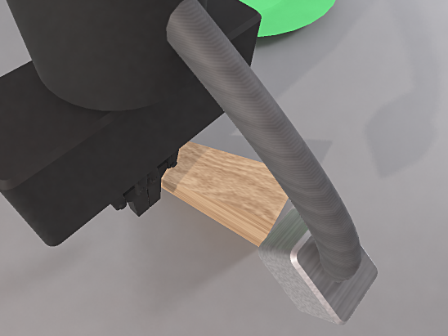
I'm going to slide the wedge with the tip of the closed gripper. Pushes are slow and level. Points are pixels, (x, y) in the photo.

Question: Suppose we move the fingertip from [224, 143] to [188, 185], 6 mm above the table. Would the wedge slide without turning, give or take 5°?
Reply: No
